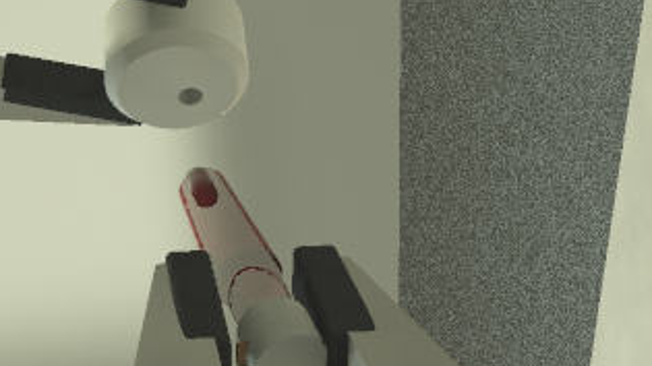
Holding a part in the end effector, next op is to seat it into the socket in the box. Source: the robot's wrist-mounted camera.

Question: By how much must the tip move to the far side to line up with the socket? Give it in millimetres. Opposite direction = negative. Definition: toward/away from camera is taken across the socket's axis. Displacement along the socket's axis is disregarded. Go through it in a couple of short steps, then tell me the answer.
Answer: Tip at [196, 177], socket at [190, 96]
Gap along the axis ≈ 21.8 mm
Pushed straight in, it lands at [189, 86]
Its miss has a component of 10.1 px to the near side
Scale that way ≈ 3.51 px/mm
Offset = 10.1 / 3.51 = 2.9 mm
=> 2.9

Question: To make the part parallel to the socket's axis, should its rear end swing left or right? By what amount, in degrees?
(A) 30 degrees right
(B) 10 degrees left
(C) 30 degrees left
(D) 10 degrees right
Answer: B

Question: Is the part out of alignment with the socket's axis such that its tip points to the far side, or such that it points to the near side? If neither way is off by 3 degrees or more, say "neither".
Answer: far side
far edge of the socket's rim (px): [191, 104]
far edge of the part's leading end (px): [198, 187]
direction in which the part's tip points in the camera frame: [-0.17, -0.48, 0.86]
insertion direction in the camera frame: [-0.03, -0.83, 0.55]
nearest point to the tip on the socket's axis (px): [197, 186]
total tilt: 28 degrees
